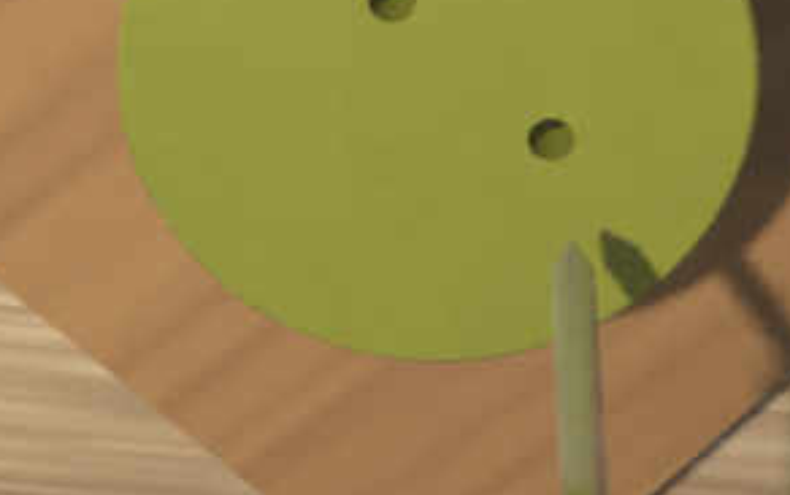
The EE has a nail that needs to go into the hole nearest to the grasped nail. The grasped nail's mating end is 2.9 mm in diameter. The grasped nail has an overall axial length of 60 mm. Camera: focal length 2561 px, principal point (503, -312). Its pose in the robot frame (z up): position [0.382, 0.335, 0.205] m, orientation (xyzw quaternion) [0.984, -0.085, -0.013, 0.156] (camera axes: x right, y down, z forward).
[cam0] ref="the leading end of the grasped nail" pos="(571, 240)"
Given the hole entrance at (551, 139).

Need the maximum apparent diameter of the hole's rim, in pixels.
47
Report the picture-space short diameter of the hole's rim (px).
42
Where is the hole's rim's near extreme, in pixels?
(550, 118)
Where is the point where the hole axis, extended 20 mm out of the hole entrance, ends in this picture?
(557, 289)
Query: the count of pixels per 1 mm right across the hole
14.0
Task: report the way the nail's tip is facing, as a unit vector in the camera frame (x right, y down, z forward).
[0.00, -0.31, 0.95]
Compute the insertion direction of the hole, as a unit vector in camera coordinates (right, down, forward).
[0.00, -0.31, 0.95]
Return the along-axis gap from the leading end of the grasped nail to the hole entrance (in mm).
8
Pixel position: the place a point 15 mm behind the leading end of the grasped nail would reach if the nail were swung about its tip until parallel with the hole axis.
(577, 362)
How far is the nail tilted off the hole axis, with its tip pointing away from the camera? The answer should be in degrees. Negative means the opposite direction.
0
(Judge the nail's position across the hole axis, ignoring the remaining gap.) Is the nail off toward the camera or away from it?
away
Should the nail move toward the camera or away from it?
toward
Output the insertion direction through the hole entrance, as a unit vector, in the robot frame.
[0.00, 0.00, -1.00]
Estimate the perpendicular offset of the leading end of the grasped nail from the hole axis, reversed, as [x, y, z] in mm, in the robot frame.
[-0.6, 3.9, 0.0]
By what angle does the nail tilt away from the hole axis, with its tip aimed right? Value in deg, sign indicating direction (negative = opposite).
0
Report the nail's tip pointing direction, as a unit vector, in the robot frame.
[0.00, 0.00, -1.00]
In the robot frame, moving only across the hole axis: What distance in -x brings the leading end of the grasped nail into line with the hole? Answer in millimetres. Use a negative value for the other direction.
+1
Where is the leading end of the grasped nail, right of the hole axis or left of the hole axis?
right
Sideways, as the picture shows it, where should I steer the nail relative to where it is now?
Further left
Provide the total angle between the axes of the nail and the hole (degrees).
0
